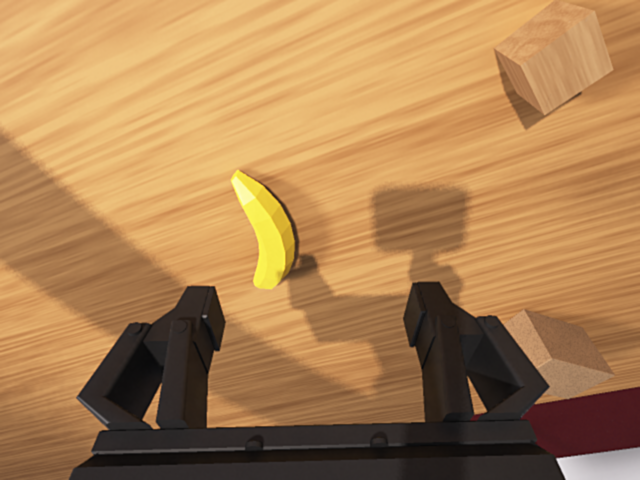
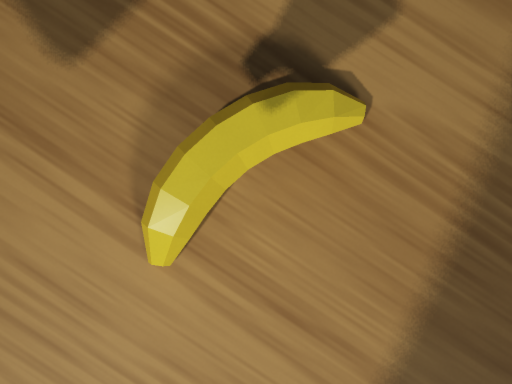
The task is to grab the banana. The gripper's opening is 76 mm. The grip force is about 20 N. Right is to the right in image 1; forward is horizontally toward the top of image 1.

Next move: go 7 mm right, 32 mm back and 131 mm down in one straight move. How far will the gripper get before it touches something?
About 120 mm
